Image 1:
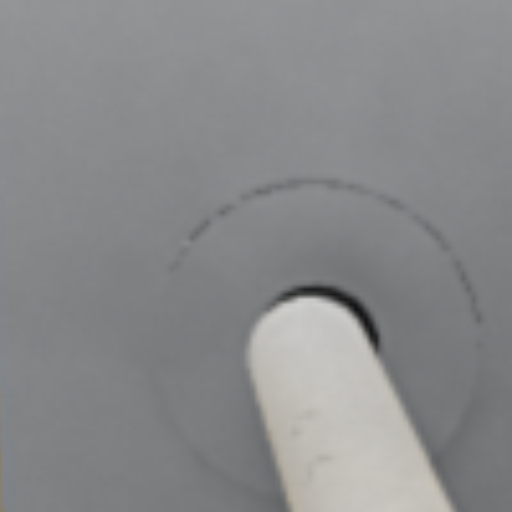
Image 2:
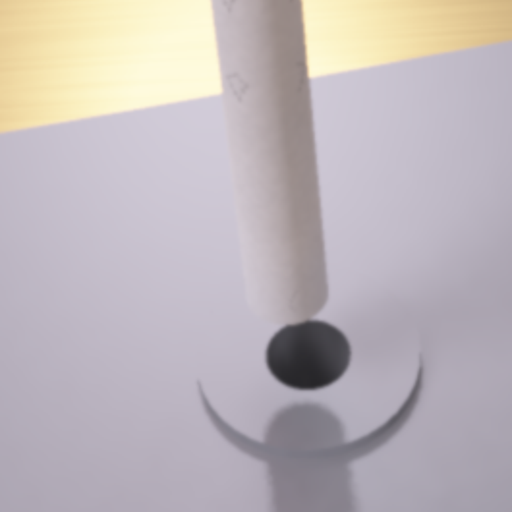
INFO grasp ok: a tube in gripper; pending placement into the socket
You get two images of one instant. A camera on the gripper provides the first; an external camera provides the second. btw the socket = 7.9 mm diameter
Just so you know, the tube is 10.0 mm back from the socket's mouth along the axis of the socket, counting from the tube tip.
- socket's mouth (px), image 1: [317, 346]
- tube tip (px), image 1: [308, 356]
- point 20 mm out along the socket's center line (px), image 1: [301, 415]
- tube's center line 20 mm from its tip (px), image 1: [339, 434]
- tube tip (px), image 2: [287, 294]
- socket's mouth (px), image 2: [308, 354]
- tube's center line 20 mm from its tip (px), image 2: [270, 129]
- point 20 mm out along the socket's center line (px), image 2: [296, 223]
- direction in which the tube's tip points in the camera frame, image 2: [0.05, 0.62, 0.78]
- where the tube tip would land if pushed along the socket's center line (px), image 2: [293, 357]
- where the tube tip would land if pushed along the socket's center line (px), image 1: [316, 325]
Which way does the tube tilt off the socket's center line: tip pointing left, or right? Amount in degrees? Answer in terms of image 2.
0.3° right
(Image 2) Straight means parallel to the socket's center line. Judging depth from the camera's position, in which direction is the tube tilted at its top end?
Away from the camera's position
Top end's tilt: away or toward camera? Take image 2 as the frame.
away
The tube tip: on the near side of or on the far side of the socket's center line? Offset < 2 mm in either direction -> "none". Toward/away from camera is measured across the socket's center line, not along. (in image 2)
none
